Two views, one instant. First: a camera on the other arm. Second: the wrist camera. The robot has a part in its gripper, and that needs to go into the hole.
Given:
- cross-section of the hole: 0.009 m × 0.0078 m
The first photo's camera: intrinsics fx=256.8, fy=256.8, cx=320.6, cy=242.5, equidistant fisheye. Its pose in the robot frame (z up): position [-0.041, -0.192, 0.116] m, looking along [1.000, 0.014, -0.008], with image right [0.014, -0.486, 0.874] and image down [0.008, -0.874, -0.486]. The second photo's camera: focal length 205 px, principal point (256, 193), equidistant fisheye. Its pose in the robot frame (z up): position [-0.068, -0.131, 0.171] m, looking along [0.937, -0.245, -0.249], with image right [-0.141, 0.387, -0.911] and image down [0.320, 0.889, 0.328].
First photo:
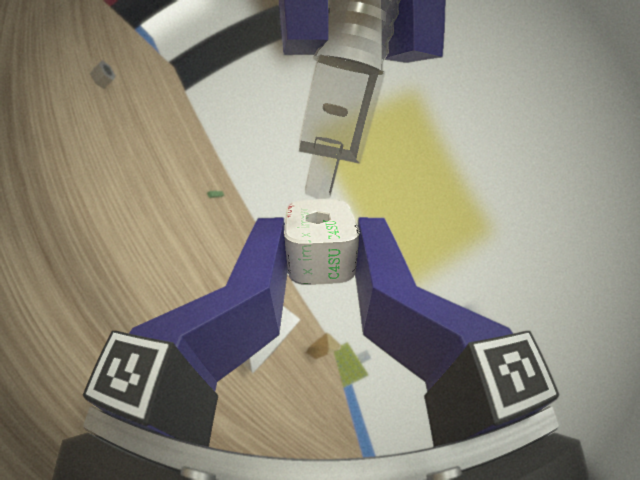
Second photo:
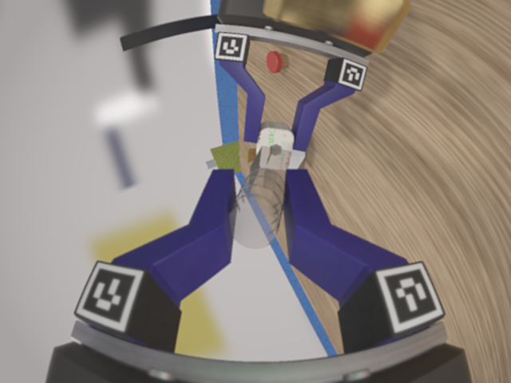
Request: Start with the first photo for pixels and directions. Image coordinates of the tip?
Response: (317, 193)
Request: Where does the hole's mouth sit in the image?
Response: (317, 216)
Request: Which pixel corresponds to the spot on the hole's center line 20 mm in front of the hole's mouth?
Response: (316, 157)
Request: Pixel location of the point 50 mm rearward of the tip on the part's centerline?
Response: (357, 26)
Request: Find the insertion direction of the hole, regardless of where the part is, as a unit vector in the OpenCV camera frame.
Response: [0.01, 0.84, 0.55]
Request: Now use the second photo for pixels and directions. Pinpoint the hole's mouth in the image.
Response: (276, 150)
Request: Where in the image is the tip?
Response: (278, 152)
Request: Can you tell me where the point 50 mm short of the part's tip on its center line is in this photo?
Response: (260, 202)
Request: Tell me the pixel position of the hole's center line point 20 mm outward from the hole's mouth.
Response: (278, 165)
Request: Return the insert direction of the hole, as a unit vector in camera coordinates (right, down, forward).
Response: [0.01, -0.60, 0.80]
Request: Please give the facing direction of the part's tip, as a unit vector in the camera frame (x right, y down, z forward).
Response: [0.23, -0.57, 0.79]
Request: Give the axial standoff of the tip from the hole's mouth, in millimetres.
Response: 10 mm
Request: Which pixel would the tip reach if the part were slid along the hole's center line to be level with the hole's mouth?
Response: (276, 145)
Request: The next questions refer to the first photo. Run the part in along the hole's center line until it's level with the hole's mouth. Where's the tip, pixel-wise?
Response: (317, 221)
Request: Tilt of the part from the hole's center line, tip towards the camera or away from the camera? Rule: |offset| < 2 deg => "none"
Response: none
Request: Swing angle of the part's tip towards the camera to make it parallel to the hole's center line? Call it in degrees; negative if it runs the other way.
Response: 0
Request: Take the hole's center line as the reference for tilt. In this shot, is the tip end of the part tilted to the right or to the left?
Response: It's tilted to the left.
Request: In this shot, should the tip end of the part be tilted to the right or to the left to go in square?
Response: It should be tilted to the right.
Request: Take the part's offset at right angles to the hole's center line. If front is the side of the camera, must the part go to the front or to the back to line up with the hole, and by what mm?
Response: To the back, 3 mm.
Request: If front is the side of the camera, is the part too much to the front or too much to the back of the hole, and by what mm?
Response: Too much to the front, 3 mm.
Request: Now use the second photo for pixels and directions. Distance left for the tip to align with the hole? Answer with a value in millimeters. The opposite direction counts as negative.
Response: 1
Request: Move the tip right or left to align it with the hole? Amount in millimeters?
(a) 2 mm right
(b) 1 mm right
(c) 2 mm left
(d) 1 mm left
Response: d
